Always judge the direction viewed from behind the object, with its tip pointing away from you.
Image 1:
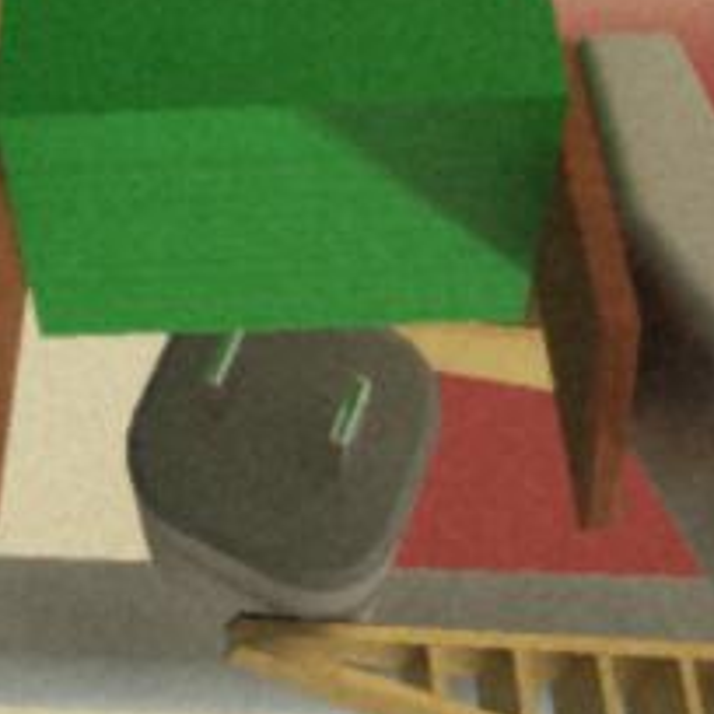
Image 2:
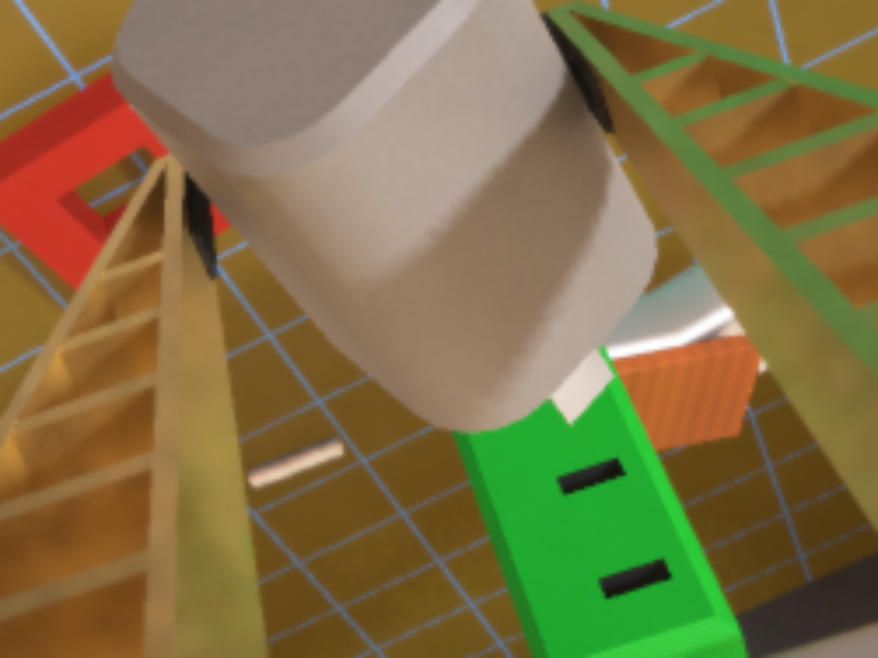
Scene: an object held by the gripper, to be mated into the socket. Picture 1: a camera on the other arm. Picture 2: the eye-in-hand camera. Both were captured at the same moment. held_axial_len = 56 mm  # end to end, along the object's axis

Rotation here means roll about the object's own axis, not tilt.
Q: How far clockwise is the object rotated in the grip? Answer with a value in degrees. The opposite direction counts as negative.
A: -26.8
